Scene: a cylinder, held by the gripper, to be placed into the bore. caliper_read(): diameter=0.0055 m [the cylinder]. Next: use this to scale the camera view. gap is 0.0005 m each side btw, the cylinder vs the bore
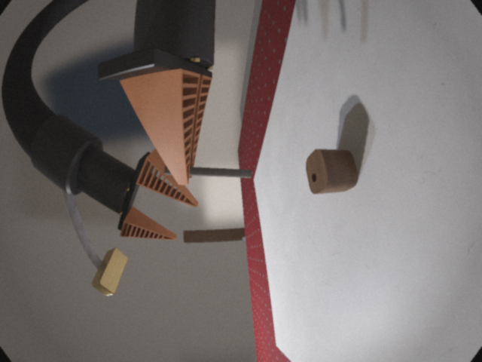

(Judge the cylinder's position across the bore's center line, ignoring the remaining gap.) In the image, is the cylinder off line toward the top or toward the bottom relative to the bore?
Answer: Toward the top
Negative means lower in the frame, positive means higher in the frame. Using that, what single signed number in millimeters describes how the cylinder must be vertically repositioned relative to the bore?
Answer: -4.0 mm
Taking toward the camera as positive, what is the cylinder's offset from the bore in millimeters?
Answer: -6.5 mm
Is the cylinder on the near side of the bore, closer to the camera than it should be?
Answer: No
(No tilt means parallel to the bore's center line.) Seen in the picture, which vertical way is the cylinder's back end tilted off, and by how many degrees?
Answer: Up, 5°
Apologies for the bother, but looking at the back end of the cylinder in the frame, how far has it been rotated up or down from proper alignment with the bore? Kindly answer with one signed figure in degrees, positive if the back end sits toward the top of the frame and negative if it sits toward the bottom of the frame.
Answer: +5°
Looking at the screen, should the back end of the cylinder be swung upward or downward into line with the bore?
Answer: downward
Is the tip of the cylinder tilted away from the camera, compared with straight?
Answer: Yes
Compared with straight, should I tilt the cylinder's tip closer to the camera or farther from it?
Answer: Closer to the camera.
